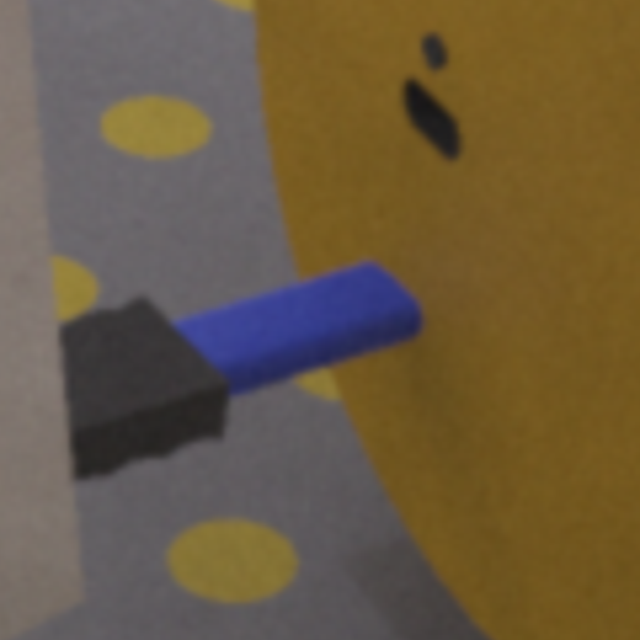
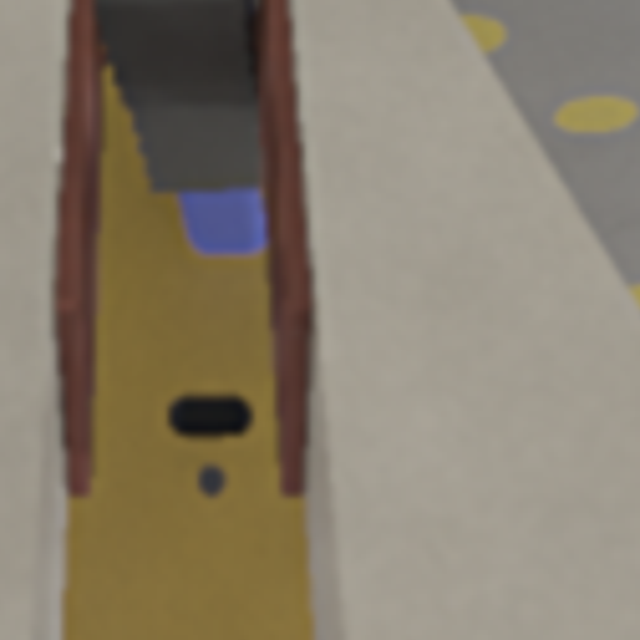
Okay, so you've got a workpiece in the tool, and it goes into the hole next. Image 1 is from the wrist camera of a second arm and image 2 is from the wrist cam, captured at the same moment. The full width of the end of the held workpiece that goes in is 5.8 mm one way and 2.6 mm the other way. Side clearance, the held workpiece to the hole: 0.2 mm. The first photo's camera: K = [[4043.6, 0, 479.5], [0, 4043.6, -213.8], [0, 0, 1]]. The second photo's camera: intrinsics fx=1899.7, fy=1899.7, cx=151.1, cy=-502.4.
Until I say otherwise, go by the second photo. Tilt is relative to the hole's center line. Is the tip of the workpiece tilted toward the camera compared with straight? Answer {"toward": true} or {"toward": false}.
{"toward": false}
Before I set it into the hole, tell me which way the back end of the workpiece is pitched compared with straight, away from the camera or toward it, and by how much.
Toward the camera by 3°
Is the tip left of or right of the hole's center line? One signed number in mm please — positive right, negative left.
1.0
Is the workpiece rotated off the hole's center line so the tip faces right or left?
right
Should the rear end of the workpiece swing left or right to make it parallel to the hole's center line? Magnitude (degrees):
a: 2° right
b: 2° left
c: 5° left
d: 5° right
d
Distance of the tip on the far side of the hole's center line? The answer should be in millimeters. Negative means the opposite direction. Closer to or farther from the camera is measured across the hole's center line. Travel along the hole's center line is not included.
12.6
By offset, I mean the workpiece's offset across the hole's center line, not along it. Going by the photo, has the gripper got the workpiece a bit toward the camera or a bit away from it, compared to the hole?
A bit away from the camera, 12.6 mm.
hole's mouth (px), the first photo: x=431, y=119
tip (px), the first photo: x=393, y=299
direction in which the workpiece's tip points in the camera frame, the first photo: [0.80, -0.18, 0.57]
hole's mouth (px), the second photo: x=210, y=415
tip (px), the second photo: x=228, y=236
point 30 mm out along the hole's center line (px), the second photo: x=213, y=246
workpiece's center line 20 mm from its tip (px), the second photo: x=203, y=129
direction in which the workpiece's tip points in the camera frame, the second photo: [0.11, 0.65, 0.75]
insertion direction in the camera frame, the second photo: [0.02, 0.69, 0.73]
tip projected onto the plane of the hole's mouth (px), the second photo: x=228, y=238
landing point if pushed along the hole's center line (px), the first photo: x=399, y=297
